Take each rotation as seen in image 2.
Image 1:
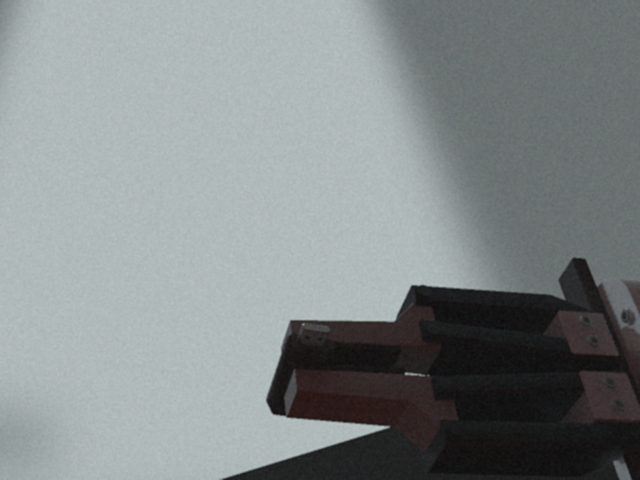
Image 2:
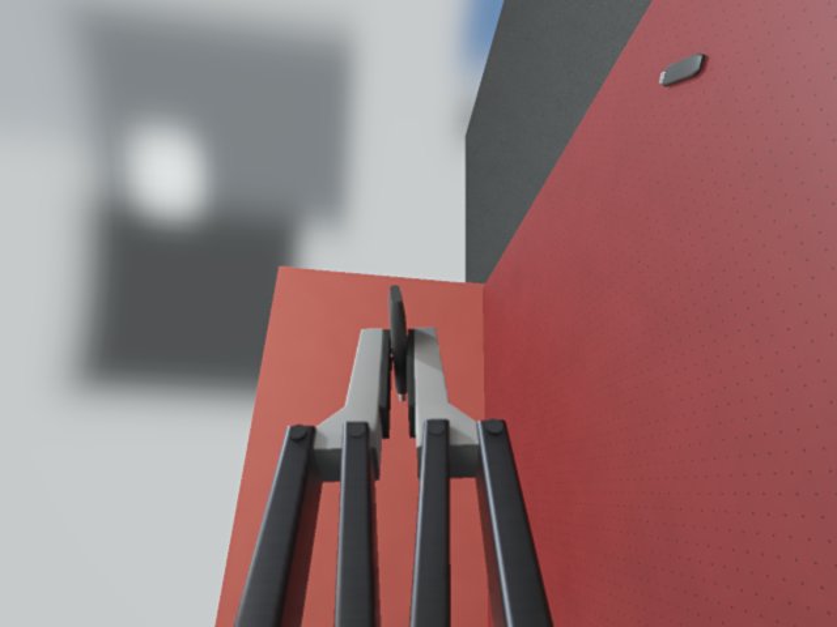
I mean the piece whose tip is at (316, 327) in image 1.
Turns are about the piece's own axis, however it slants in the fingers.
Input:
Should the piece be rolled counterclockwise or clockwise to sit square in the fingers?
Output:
Clockwise
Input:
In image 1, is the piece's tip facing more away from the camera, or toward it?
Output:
Toward
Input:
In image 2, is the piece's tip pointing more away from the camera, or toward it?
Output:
Away
